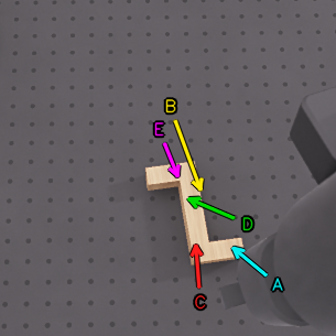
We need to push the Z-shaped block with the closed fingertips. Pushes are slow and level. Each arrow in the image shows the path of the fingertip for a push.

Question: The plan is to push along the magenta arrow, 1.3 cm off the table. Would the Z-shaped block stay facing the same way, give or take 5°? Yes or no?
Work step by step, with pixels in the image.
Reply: The push goes from (164, 144) to (177, 175).
In the image, it goes mostly down.
The center of mass is at (192, 213).
The push's line passes through the center of mass.
Pushing down, through the center of mass, slides it with almost no turn.
Answer: Yes
